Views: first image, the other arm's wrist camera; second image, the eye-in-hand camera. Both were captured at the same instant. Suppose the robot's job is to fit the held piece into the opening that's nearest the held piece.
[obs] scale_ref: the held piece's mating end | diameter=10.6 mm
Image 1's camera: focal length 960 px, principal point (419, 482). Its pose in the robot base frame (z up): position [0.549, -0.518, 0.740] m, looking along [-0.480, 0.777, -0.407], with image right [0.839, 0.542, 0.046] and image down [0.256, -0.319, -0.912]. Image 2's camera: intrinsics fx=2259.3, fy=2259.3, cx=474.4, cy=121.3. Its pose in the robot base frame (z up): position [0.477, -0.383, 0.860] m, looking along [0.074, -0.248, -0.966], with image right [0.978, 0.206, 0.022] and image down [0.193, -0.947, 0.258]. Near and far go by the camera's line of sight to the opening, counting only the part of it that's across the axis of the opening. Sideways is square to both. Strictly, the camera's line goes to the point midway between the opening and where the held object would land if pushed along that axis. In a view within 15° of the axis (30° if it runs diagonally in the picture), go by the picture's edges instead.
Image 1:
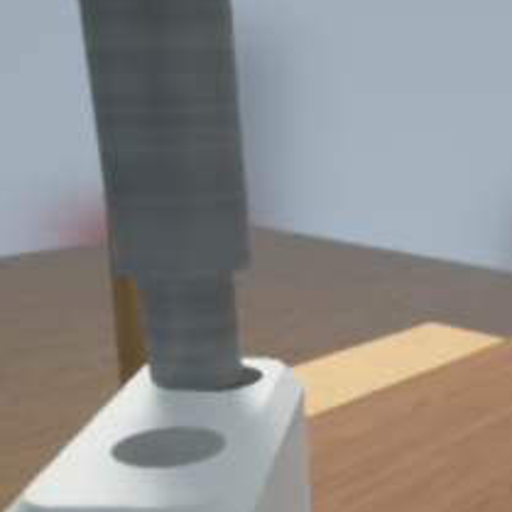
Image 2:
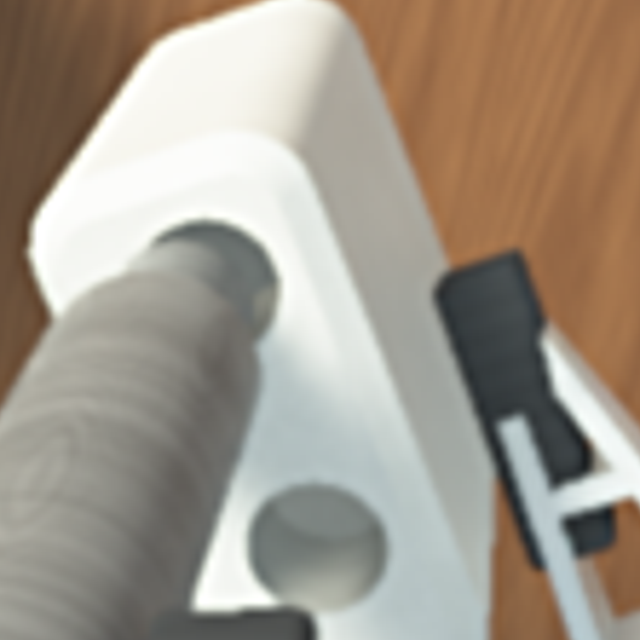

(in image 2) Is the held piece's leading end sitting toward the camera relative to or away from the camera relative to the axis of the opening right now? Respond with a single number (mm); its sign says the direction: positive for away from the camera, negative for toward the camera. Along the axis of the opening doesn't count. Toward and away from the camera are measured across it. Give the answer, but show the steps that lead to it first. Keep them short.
Image 2: tip at (182, 306), opening at (207, 288)
Image 1: tip at (196, 377), opening at (217, 377)
Let g be the gap along the axis, d the offset away from image 2's camera, and s the offset to the right in image 2
s ≈ -1.2 mm
In image 2 it looks 1.9 mm out along the axis: 0.37 g + 0.93 d + 0.01 s = 1.9
In image 1 it looks 0.2 mm out along the axis: 0.96 g - 0.16 d - 0.24 s = 0.2
Solving: g = 0.2 mm, d = 2.0 mm
Answer: 2.0

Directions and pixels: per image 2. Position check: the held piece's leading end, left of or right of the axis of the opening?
left

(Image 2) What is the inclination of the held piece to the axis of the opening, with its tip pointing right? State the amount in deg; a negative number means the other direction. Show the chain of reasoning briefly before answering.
Tip at (182, 306)
30 mm back along its center line: (103, 481)
If it were straight, that would be at (107, 479)
The difference has a component of 2.7 px left
At about 16.66 px/mm, that's 2.7 / 16.66 = 0.2 mm
Its rear end leans asin(0.2 / 30) = 0° that way
Answer: 0
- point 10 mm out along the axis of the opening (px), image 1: (209, 292)
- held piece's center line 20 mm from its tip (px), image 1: (177, 200)
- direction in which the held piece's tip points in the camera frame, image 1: [0.01, 0.92, 0.40]
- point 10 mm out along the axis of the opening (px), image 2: (187, 337)
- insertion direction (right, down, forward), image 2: [0.03, -0.27, 0.96]
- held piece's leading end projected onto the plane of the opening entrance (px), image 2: (183, 305)
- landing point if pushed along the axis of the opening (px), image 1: (197, 379)

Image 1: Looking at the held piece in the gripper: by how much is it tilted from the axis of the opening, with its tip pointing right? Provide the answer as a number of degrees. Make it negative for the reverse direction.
1

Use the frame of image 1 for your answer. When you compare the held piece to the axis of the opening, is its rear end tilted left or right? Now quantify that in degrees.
1 deg left
